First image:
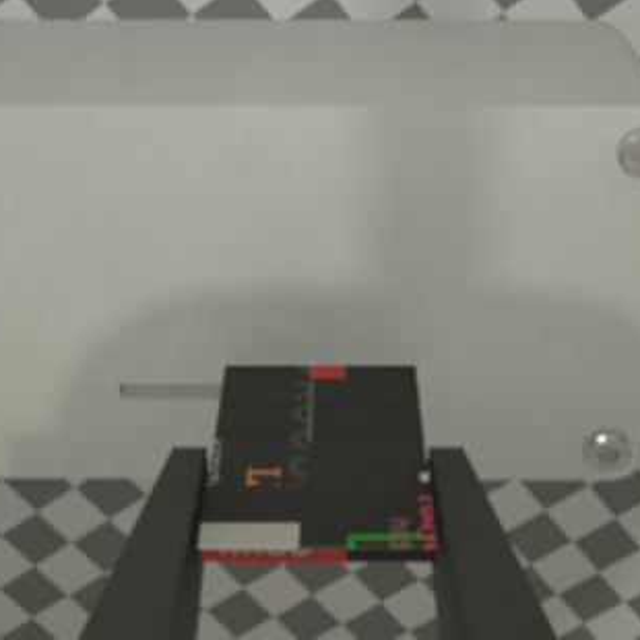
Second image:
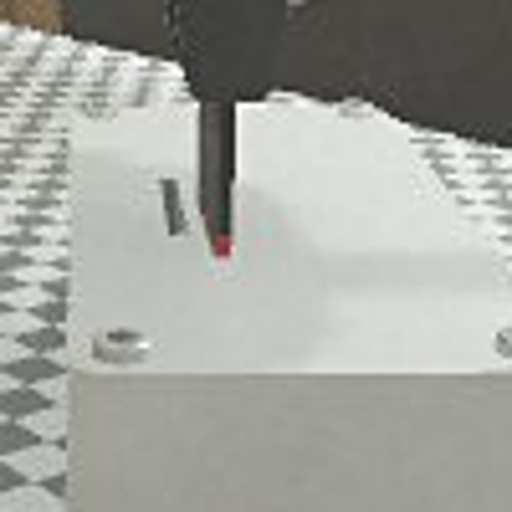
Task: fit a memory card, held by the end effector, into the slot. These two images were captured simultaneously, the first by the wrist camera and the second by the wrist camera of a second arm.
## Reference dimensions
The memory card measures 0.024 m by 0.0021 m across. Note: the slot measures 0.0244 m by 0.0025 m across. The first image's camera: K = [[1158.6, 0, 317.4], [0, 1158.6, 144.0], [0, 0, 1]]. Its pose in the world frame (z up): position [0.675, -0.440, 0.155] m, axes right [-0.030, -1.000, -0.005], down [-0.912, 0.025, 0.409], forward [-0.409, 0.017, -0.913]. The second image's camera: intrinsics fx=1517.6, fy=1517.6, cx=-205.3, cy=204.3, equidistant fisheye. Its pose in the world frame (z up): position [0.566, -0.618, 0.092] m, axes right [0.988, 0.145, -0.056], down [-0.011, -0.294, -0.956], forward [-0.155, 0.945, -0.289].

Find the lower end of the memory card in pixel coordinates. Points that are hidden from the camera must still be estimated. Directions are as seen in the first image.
[320, 371]

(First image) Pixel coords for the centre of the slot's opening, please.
[214, 391]

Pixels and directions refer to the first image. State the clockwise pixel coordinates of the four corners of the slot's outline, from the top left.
[119, 383], [309, 384], [309, 400], [120, 399]

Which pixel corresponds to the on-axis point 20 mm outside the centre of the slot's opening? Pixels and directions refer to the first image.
[199, 498]

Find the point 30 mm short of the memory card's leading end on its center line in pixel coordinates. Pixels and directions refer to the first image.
[317, 541]

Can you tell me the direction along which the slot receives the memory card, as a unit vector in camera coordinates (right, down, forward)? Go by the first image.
[0.01, -0.41, 0.91]

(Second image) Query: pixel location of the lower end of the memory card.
[212, 227]

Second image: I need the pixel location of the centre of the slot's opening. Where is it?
[173, 205]

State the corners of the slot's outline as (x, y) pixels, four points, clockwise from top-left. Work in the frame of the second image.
[159, 180], [176, 180], [188, 234], [169, 234]

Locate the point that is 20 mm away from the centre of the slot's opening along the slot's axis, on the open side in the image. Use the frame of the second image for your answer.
[174, 59]

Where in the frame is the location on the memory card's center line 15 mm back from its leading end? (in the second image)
[216, 110]

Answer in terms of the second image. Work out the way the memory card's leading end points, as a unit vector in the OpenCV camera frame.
[0.05, 0.96, 0.28]

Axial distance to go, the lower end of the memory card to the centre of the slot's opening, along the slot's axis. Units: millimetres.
1.3 mm

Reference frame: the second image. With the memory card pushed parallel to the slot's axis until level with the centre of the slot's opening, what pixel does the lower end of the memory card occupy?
[212, 237]

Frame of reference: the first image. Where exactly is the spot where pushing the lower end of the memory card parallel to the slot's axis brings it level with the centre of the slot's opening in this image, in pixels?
[320, 365]

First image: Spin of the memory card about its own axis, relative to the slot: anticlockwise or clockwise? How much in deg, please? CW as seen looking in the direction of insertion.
Anticlockwise, 0.6°

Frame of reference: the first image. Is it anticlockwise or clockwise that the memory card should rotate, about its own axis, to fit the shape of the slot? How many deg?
Clockwise, 0.6°

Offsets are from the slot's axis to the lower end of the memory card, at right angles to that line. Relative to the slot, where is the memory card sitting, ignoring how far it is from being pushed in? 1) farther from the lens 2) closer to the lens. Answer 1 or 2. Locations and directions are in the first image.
2

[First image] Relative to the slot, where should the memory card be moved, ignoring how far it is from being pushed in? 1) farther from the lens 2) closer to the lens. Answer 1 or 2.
1

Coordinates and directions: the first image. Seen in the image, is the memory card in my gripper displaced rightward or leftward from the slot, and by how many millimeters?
Rightward, 13.3 mm
